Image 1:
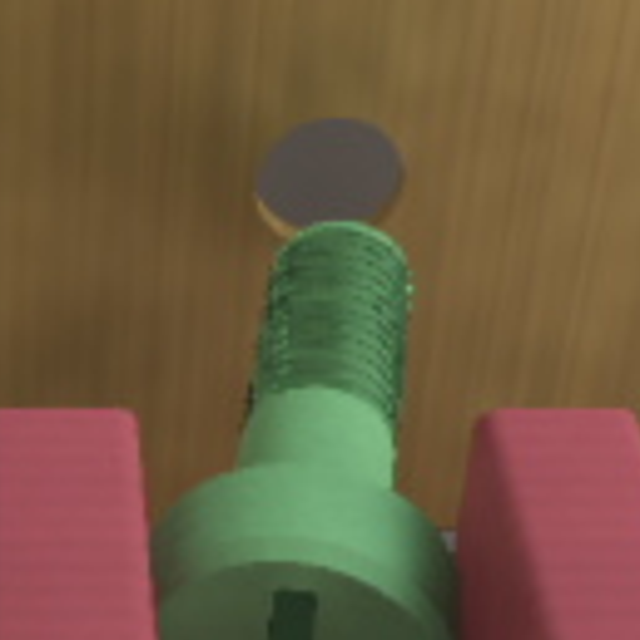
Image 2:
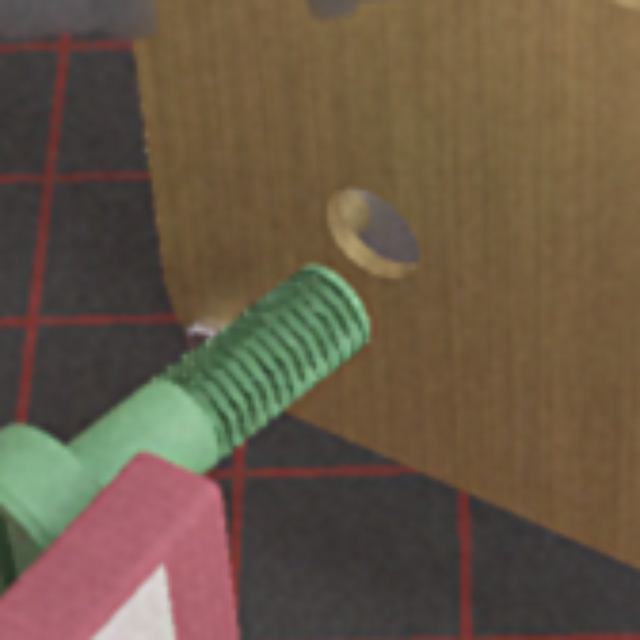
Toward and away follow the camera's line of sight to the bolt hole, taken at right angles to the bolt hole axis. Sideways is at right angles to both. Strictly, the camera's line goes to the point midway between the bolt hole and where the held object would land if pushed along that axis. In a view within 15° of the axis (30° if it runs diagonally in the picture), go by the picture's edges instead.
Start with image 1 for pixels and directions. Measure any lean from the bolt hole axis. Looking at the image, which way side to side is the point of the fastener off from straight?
Right

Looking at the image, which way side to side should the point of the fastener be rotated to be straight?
Left

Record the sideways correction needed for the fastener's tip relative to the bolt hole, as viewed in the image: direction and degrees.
Left, 10°

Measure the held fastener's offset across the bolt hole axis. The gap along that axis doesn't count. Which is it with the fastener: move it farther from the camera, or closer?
Move it closer to the camera, 3 mm.

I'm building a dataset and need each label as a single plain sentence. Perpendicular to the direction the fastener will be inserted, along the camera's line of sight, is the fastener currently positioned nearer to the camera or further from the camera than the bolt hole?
It is positioned further from the camera.

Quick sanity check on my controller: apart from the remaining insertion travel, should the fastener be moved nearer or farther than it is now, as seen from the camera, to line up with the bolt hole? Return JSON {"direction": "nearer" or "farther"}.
{"direction": "nearer"}
